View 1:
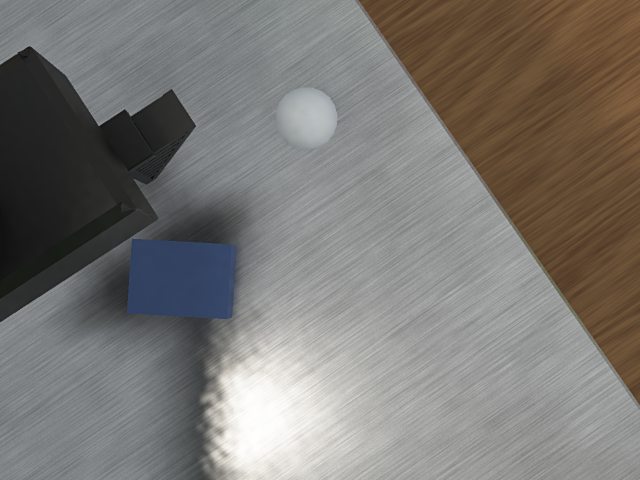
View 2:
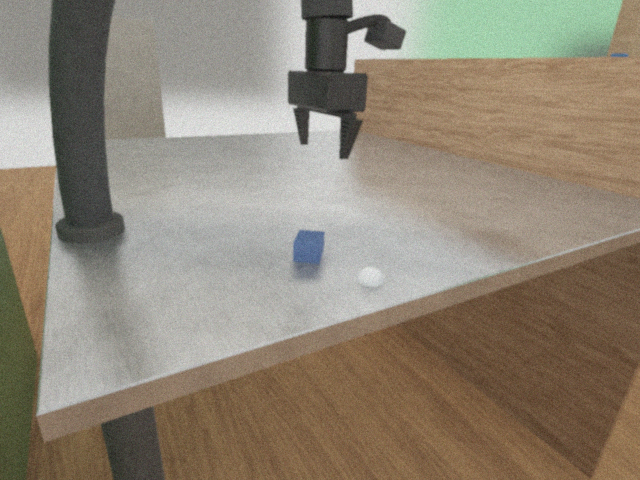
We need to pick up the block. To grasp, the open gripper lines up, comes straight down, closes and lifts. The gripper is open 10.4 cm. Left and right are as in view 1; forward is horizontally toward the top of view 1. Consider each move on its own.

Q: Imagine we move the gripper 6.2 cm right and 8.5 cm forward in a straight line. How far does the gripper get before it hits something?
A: All the way

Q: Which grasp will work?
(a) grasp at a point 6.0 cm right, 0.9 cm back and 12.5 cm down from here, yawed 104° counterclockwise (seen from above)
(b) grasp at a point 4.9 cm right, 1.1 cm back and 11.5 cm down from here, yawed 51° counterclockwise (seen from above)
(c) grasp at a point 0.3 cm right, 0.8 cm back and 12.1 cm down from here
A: (b)

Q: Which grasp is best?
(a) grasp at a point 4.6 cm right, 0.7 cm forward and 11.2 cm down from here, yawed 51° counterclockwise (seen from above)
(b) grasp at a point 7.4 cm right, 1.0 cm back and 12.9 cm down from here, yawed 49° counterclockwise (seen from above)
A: (a)

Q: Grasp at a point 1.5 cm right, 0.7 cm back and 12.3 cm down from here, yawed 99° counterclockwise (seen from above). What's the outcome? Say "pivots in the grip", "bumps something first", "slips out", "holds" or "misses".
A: slips out

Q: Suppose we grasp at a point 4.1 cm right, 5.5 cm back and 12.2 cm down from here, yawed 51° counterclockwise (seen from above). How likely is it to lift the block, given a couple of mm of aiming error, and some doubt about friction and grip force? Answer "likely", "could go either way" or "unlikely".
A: unlikely

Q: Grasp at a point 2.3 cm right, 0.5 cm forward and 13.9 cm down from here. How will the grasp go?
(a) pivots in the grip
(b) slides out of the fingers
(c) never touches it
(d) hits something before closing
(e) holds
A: d
